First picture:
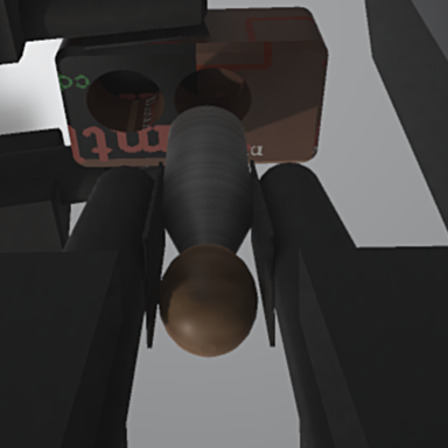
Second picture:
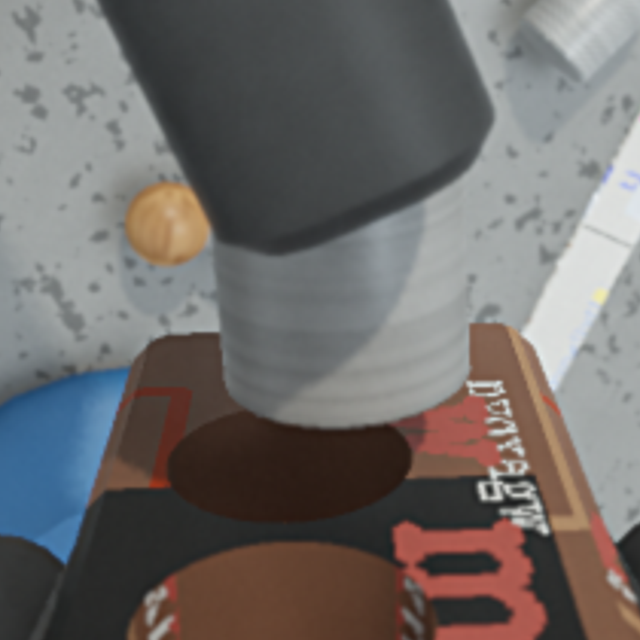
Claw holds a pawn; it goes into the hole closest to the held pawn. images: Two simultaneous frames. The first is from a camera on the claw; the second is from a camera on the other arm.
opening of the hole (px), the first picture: (212, 100)
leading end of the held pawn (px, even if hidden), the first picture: (206, 136)
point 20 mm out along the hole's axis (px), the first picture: (215, 157)
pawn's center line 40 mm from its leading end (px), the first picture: (207, 289)
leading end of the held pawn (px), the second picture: (347, 374)
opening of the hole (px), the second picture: (289, 458)
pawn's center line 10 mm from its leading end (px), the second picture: (339, 249)
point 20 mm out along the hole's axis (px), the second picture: (278, 213)
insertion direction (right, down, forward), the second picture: [0.03, 0.95, 0.30]
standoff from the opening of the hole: 7.7 mm
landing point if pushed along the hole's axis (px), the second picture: (350, 466)
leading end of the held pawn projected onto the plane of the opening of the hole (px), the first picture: (206, 115)

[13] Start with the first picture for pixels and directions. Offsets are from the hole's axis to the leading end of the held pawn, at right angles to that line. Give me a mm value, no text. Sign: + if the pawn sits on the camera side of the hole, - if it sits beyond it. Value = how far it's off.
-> -4.7

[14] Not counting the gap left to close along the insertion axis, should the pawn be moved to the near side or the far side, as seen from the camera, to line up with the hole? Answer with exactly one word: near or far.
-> near

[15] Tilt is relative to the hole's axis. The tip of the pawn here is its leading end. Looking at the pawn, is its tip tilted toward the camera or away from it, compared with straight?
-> away

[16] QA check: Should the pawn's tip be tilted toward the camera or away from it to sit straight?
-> The tip should be tilted 2° toward the camera.

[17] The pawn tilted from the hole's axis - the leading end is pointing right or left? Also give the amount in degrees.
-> right, 1°

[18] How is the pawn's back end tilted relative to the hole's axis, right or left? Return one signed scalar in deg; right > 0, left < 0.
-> -1

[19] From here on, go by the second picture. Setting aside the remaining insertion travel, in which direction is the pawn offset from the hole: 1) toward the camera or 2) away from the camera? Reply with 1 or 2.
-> 1

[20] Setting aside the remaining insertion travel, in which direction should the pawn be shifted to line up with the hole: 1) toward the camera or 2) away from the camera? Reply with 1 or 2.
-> 2
